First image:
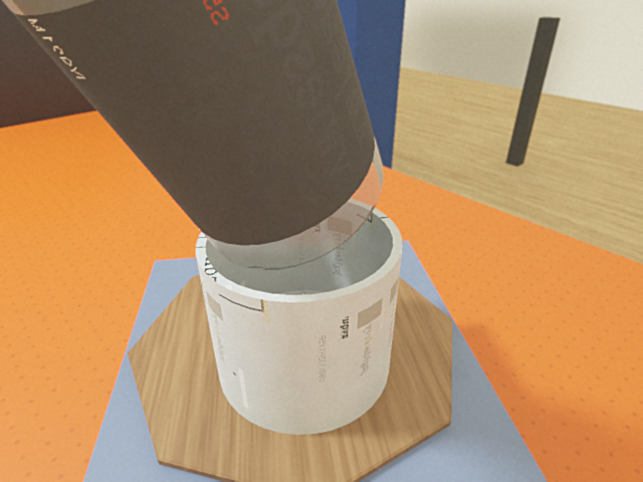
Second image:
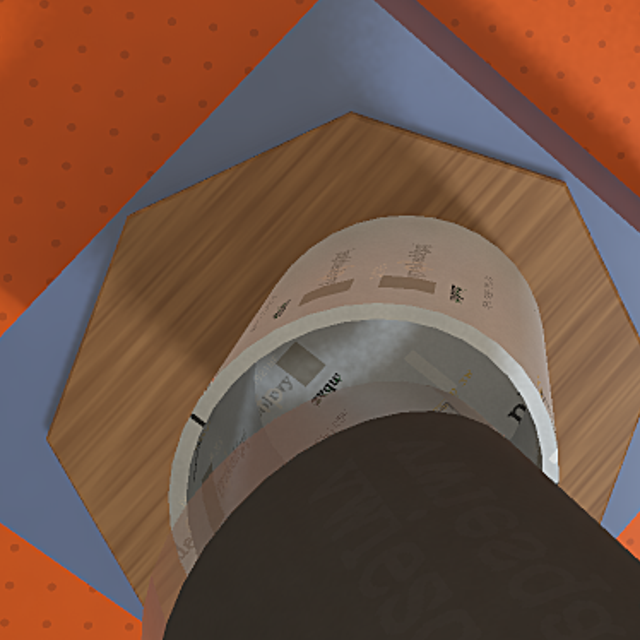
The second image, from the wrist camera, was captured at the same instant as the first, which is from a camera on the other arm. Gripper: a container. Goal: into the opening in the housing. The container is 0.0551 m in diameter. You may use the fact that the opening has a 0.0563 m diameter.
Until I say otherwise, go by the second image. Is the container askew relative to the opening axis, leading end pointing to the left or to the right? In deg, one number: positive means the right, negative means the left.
-26
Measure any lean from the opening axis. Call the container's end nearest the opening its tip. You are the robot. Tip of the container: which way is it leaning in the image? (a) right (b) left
b
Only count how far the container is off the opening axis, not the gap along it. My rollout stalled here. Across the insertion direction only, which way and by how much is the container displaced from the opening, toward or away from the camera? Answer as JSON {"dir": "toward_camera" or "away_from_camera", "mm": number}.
{"dir": "away_from_camera", "mm": 4.7}
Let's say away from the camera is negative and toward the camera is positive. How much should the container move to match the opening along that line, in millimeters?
+4.7 mm
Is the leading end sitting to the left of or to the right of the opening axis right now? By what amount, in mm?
1.4 mm left
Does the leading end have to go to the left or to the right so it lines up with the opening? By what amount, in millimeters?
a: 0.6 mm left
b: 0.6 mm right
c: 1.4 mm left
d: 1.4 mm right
d
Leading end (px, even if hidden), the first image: (293, 195)
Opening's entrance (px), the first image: (300, 236)
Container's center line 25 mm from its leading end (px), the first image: (259, 131)
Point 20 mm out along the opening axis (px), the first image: (297, 175)
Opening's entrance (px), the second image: (370, 487)
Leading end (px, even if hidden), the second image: (343, 557)
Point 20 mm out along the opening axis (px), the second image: (351, 563)
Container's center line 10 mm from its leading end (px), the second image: (366, 594)
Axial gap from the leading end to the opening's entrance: 11.6 mm
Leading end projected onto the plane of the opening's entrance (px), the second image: (354, 513)
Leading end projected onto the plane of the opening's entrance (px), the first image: (295, 228)
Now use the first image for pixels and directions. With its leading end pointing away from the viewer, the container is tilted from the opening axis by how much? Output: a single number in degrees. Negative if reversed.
+19
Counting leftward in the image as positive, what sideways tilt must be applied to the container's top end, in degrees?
-19°
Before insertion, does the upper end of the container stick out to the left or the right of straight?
left
